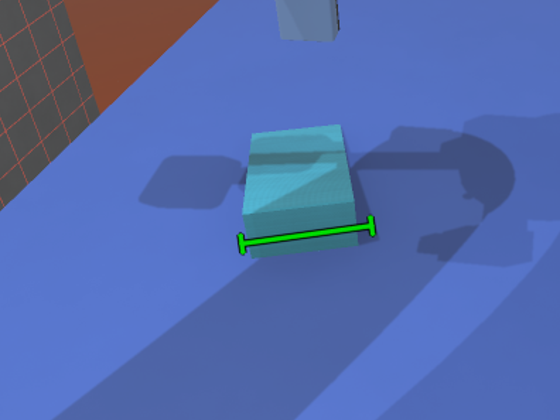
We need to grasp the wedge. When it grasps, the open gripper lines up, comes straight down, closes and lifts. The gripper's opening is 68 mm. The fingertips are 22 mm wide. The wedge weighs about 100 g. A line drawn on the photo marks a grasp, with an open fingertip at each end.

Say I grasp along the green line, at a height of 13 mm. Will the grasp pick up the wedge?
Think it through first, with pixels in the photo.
Open fingertips: (241, 243) and (371, 225)
Way in: clear.
The fingers overlap it by 17 mm from their tips.
Width at the pads: 56 mm
Once gripped, the pads press on it head-on.
Weight: about 100 g
Center of mass: (299, 189), 40 mm horizontally from the middle of where it's gripped
The pads can hold that.
Answer: Yes.
